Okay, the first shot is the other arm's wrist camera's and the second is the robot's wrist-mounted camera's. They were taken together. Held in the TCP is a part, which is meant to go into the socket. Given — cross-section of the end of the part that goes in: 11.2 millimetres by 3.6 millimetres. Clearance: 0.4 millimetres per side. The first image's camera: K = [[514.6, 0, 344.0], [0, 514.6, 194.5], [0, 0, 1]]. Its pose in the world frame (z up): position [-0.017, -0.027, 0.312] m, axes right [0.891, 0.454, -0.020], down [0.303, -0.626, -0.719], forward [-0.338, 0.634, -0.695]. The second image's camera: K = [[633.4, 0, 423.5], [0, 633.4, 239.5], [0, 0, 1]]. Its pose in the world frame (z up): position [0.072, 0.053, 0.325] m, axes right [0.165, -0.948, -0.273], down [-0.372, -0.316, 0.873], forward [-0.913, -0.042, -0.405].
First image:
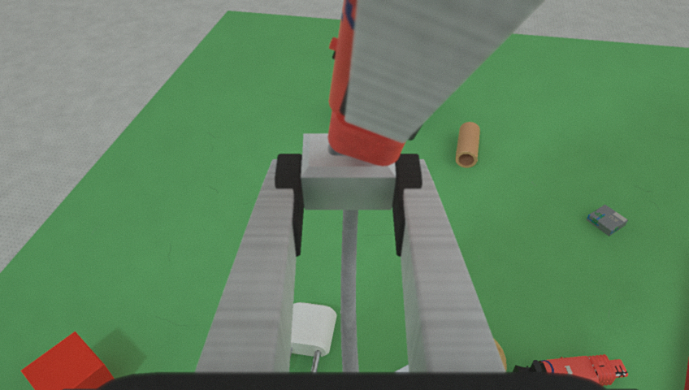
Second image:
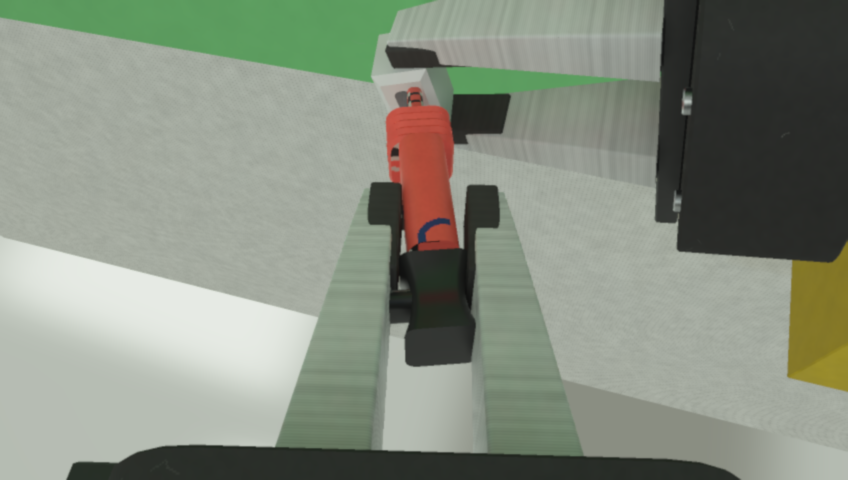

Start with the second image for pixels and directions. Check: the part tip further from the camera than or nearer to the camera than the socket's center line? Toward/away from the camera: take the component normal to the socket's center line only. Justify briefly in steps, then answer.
The second image: tip at x=414, y=104, socket at x=408, y=107
The first image: tip at x=361, y=153, socket at x=352, y=148
Let g be the gap along the axis, d the offset away from the second image's camera, and s the offset to the right in the second image
s ≈ 1.3 mm
In the second image it looks -1.0 mm out along the axis: 0.76 g + 0.65 d = -1.0
In the first image it looks 2.2 mm across the axis (right is positive): -0.93 d - 0.37 s = 2.2
Solving: g = 1.1 mm, d = -2.9 mm
Answer: Nearer

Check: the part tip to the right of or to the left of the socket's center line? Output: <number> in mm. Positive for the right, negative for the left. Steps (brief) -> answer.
Tip at x=414, y=104, socket at x=408, y=107
Gap along the axis ≈ 1.2 mm
Pushed straight in, it lands at x=414, y=100
Its miss has a component of 5.4 px to the right
Scale that way ≈ 4.01 px/mm
Offset = 5.4 / 4.01 = 1.3 mm
Answer: 1.3

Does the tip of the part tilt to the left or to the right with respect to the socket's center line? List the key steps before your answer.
Tip at x=414, y=104
50 mm back along its center line: x=433, y=266
If it were straight, that would be at x=388, y=287
The difference has a component of 40.2 px to the right
At about 4.92 px/mm, that's 40.2 / 4.92 = 8.2 mm
Its tail end leans asin(8.2 / 50) = 9° that way, so its tip points to the left
Answer: Left

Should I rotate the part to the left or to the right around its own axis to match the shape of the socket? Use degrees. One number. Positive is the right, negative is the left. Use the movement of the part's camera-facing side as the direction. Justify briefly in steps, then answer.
Across its tip, its midline runs from x=407, y=104 to x=421, y=103
Matched to the socket, that would run from x=407, y=106 to x=421, y=102
So it's rolled about 16° to the right
Answer: -16

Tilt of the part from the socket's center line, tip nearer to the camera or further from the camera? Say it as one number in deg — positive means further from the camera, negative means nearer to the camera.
11

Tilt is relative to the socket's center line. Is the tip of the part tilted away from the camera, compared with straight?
Yes

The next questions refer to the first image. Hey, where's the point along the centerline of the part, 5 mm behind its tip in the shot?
x=364, y=143

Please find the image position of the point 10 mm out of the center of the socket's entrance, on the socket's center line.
x=352, y=120

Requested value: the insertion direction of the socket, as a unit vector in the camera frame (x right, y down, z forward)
[0.00, 0.58, 0.82]

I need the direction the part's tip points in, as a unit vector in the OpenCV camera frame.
[-0.11, 0.38, 0.92]

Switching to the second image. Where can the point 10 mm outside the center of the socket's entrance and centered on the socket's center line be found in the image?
x=403, y=139

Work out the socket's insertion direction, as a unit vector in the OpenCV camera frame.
[0.10, -0.87, 0.48]

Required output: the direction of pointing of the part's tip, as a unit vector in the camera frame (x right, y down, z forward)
[-0.08, -0.78, 0.62]

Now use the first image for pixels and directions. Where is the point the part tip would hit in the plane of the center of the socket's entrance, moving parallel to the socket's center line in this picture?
x=361, y=156

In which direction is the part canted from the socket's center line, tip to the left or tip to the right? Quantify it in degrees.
Left, 7°

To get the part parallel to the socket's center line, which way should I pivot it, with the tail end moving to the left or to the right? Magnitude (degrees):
Left, 7°
